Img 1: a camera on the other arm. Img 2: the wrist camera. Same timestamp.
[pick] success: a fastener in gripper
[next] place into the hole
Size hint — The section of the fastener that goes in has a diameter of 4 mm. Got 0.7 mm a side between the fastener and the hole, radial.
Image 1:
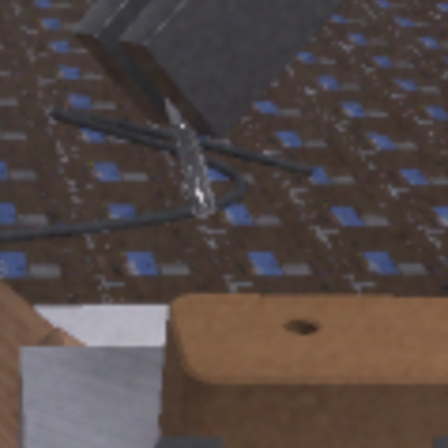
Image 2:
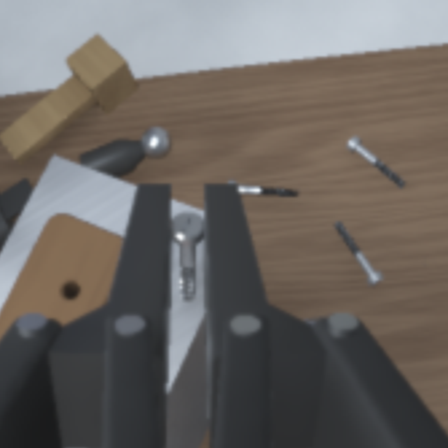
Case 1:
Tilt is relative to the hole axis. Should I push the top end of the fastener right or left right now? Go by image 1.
Right

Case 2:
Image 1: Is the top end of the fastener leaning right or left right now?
Left

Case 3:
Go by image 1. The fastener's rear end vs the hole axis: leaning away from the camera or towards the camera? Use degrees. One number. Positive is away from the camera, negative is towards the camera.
-1

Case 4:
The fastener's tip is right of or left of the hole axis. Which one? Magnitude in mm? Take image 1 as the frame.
17.4 mm left

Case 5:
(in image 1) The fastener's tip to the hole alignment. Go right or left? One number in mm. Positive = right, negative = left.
17.4

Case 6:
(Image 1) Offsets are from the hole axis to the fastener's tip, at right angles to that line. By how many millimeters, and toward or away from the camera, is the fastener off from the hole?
29.5 mm away from the camera.

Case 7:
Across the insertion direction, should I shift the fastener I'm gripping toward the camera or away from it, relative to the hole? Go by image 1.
I should shift it toward the camera.

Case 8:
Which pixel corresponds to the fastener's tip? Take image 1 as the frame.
x=205, y=211

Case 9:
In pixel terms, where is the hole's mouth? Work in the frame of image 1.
x=300, y=324

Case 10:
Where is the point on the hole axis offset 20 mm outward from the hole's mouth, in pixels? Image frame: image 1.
x=316, y=204

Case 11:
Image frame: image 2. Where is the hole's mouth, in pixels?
x=70, y=289

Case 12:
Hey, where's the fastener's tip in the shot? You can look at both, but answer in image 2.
x=187, y=295

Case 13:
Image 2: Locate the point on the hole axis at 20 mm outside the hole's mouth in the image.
x=44, y=269

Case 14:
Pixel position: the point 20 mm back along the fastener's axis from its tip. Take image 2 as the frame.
x=187, y=253

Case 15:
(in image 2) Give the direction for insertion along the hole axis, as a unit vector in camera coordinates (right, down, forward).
[0.18, 0.48, 0.86]

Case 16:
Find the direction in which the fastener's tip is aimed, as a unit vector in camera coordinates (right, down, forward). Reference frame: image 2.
[0.00, 0.69, 0.72]

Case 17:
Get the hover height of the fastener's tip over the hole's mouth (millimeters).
4.9

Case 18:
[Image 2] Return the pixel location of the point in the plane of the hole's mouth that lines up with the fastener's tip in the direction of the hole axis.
x=191, y=299

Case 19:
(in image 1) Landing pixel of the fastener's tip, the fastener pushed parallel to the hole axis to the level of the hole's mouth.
x=203, y=237

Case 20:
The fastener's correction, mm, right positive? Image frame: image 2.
-34.0 mm

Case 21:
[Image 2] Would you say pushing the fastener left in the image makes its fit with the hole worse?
No

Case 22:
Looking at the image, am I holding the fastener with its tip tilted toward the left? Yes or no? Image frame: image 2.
Yes
